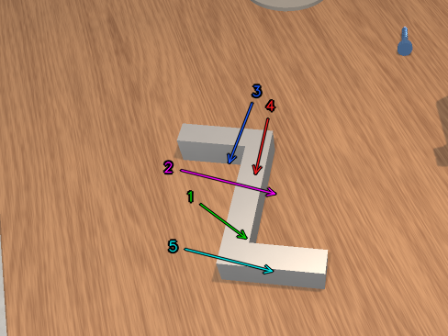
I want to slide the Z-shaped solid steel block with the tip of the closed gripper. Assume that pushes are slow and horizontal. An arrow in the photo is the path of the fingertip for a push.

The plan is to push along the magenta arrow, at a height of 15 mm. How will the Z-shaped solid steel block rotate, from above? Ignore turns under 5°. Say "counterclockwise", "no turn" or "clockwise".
clockwise

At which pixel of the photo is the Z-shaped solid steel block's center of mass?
[248, 200]

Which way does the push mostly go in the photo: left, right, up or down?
right
